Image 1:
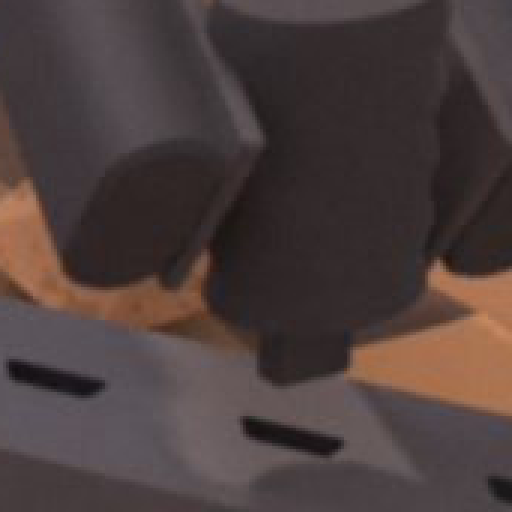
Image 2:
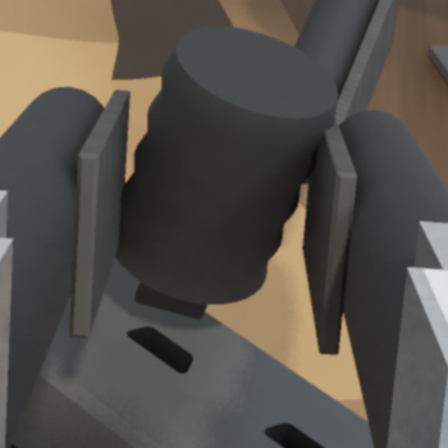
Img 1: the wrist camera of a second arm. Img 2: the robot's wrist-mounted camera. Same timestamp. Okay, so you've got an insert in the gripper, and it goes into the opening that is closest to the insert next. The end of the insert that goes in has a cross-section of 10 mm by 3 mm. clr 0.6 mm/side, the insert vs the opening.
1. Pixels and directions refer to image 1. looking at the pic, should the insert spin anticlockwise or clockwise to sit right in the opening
clockwise
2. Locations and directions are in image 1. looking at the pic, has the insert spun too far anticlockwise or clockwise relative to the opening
anticlockwise
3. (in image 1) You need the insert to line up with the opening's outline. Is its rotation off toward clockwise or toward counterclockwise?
It's off toward counterclockwise.
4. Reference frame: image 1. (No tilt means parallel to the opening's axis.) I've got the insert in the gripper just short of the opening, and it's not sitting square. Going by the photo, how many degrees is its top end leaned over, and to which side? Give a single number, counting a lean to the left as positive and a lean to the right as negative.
8°
